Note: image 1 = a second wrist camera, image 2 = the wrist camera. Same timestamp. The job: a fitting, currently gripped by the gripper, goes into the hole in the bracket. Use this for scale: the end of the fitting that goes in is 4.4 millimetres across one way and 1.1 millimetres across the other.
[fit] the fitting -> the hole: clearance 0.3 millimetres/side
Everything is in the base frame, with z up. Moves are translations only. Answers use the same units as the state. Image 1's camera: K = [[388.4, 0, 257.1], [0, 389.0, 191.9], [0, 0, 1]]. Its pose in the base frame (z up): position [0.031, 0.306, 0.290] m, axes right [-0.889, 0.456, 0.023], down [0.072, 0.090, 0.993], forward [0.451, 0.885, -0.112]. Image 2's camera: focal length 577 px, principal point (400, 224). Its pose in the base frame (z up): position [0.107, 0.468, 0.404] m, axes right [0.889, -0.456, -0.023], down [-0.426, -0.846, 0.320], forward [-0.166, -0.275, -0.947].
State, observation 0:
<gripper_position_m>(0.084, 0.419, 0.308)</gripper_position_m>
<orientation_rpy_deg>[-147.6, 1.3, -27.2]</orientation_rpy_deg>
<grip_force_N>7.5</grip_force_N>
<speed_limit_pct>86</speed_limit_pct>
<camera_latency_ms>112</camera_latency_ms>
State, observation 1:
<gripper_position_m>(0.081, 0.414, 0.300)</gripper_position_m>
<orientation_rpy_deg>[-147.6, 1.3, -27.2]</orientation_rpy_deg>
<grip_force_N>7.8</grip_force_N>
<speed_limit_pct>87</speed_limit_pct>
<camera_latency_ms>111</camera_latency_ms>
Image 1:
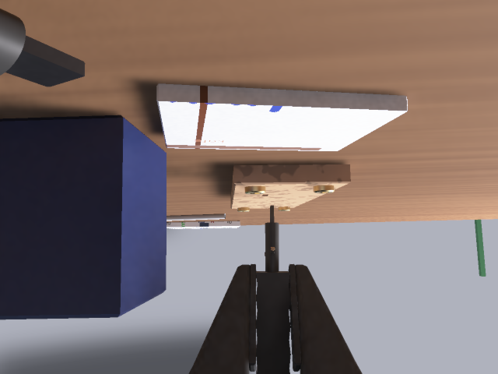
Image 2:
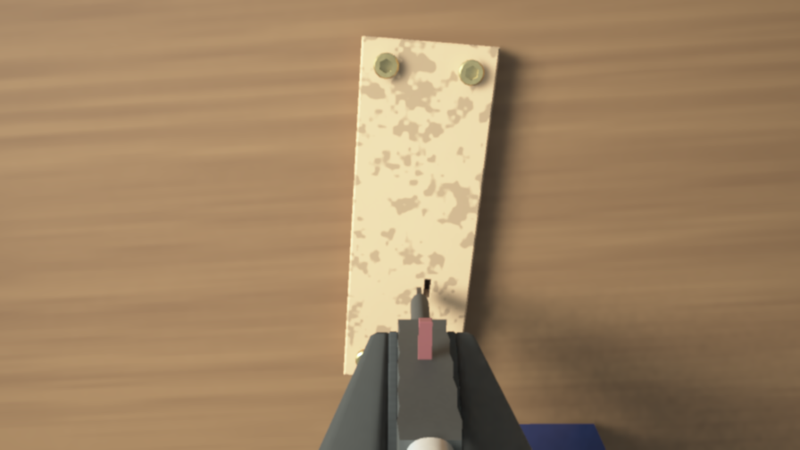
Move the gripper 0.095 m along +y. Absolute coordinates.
(0.081, 0.509, 0.300)
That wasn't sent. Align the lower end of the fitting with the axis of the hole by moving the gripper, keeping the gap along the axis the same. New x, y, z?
(0.083, 0.413, 0.300)
